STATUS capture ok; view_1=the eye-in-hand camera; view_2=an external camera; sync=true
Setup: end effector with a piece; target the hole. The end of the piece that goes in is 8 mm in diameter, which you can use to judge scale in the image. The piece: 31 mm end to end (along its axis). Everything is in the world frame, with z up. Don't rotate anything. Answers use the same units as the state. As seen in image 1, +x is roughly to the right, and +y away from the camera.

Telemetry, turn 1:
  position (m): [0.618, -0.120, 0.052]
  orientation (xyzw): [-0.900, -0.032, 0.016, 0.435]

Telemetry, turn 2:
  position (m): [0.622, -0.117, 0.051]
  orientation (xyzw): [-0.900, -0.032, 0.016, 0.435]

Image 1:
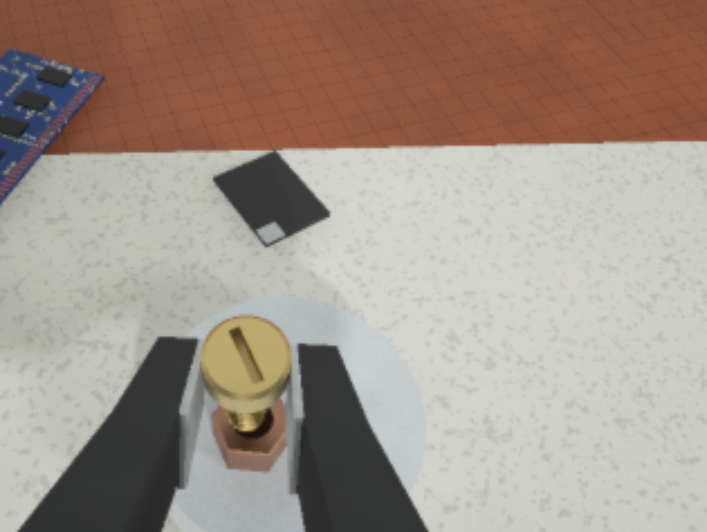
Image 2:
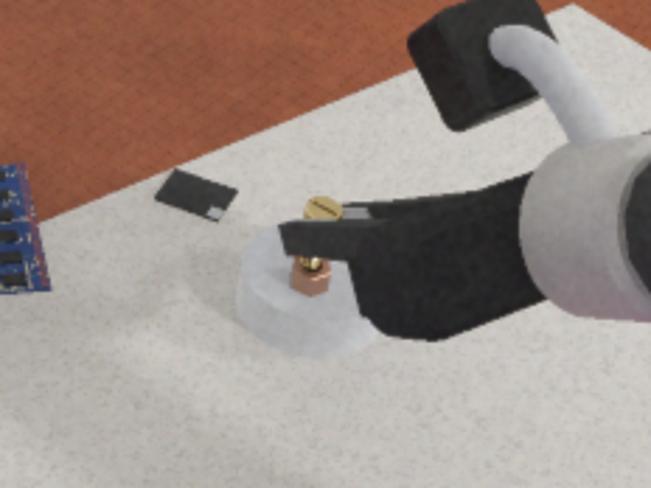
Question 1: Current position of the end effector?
[0.622, -0.117, 0.051]

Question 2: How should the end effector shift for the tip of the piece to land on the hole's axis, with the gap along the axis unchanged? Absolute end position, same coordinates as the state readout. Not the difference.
[0.623, -0.117, 0.051]

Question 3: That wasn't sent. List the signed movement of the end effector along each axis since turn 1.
[0.004, 0.003, -0.001]
